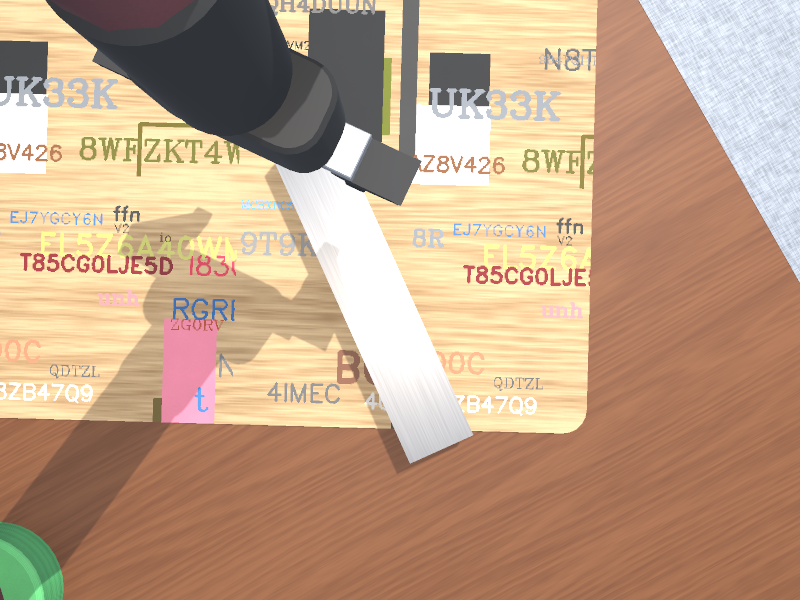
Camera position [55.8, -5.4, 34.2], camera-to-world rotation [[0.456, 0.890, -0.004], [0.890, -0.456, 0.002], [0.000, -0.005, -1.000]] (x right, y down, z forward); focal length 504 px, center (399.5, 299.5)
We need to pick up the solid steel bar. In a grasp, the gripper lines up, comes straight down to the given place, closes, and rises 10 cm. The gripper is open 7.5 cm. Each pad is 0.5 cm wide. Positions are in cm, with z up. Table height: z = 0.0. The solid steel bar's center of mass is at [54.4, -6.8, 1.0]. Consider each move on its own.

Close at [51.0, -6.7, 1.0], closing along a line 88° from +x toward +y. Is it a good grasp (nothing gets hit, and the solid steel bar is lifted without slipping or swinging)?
No

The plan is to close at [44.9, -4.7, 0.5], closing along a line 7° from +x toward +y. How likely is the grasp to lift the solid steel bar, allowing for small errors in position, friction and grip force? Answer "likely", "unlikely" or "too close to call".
unlikely
